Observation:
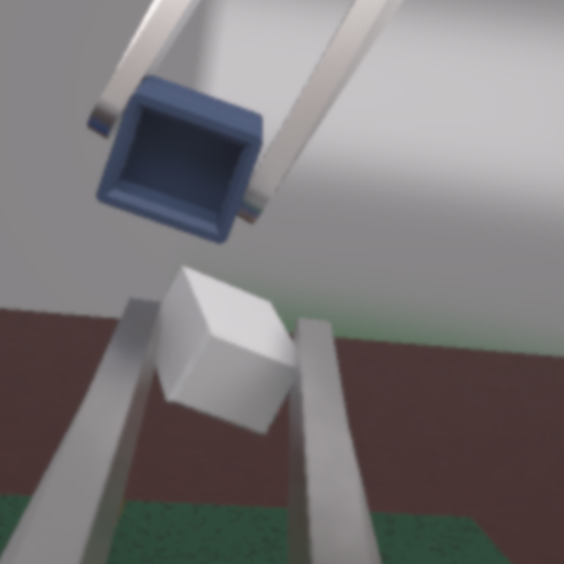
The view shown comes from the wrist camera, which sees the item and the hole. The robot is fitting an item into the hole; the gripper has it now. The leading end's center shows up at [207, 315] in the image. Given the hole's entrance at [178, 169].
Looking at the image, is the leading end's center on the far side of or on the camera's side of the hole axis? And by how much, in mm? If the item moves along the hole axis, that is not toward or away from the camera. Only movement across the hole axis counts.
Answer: far side, 16 mm
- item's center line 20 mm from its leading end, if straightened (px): [198, 369]
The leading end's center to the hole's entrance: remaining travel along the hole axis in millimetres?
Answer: Hard to tell when looking along the axis: probably 9 to 28 mm. A side view would settle it.
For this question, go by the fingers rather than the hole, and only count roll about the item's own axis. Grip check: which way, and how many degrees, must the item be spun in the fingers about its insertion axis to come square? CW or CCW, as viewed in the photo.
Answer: CCW 23°
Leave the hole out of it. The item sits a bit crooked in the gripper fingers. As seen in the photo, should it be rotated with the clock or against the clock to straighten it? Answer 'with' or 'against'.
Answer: against
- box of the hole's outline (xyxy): [113, 111, 244, 226]
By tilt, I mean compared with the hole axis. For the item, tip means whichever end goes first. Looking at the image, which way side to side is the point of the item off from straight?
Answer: Left
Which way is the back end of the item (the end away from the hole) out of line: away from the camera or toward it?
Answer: Away from the camera
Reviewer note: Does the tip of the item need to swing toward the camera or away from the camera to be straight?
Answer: The tip needs to swing 2° away from the camera.
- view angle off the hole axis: 15 deg
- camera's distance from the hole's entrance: 18.5 cm
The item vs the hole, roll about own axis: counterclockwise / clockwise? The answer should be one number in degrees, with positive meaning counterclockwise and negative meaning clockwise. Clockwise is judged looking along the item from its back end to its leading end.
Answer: -9
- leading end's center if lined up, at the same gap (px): [165, 206]
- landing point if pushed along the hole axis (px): [215, 265]
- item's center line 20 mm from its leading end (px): [236, 380]
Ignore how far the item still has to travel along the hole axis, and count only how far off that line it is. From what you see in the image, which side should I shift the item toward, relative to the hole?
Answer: The left
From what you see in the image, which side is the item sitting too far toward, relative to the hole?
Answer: The right
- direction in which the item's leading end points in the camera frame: [-0.26, -0.26, 0.93]
